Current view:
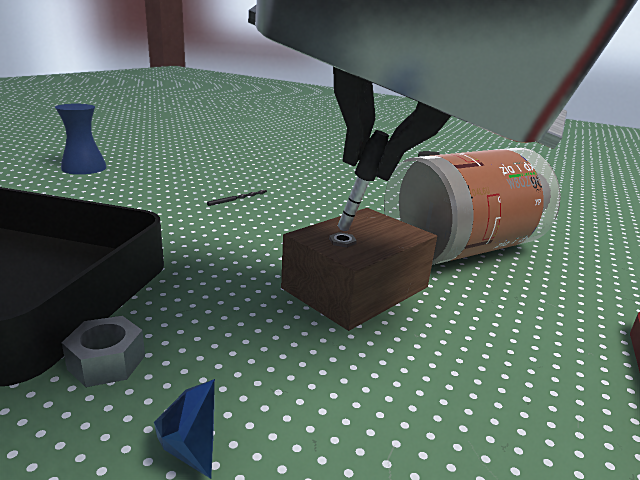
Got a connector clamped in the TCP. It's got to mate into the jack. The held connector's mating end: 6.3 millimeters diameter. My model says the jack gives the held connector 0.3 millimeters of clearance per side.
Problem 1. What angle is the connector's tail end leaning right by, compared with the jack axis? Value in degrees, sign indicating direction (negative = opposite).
+15
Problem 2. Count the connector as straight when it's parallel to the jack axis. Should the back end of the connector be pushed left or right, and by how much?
Left, 15°
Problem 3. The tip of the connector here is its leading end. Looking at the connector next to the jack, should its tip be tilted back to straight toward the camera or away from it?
Its tip should be tilted back toward the camera.
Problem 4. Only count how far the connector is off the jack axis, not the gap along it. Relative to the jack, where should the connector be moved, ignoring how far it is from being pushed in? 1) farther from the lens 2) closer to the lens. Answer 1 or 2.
2
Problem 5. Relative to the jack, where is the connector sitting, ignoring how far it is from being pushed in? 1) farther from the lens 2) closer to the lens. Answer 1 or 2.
1
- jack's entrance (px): x=342, y=238
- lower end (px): x=342, y=228
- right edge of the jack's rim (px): x=349, y=238
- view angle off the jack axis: 66 degrees
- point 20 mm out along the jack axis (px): x=346, y=200
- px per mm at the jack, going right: 2.0
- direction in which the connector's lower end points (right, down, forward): [-0.32, 0.83, 0.46]
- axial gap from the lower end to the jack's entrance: 4.1 mm
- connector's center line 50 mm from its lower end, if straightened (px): x=352, y=130
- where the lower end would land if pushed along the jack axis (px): x=342, y=236
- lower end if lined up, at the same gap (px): x=343, y=230
